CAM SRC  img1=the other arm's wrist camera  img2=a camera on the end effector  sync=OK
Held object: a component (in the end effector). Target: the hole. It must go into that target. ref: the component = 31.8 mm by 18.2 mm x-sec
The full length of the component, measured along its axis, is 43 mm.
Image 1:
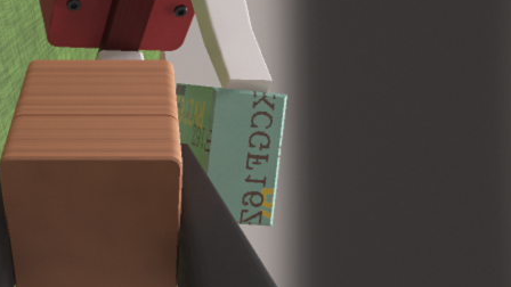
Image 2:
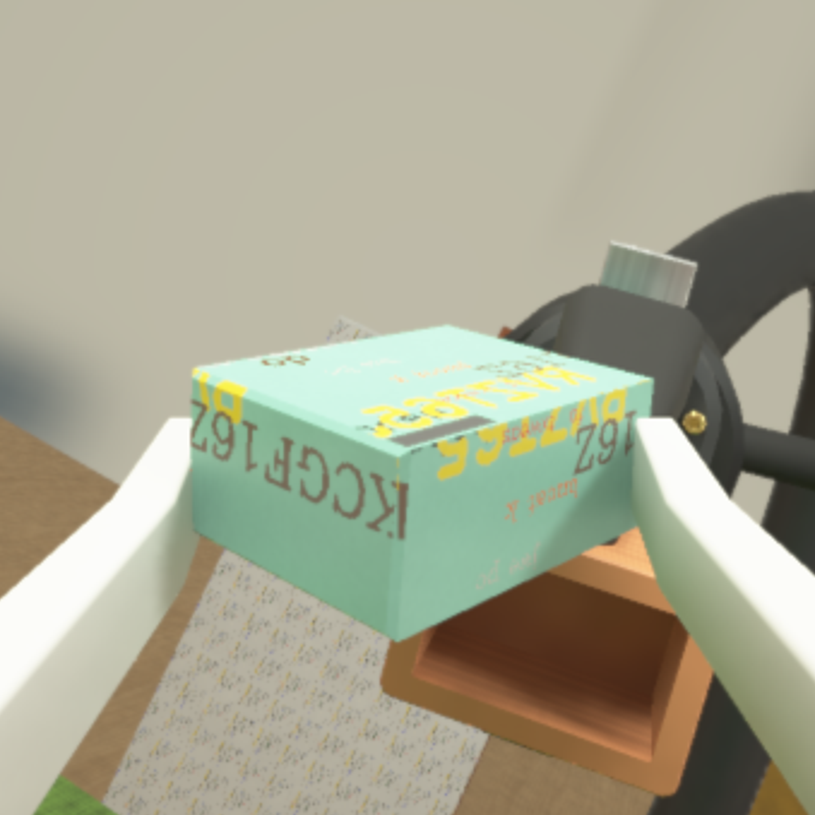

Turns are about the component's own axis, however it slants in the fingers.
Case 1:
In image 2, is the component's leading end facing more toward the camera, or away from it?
Away
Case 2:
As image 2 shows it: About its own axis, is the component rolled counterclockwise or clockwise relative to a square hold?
Clockwise
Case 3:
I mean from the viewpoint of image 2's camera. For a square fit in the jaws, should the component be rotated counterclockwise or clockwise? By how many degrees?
6° counterclockwise
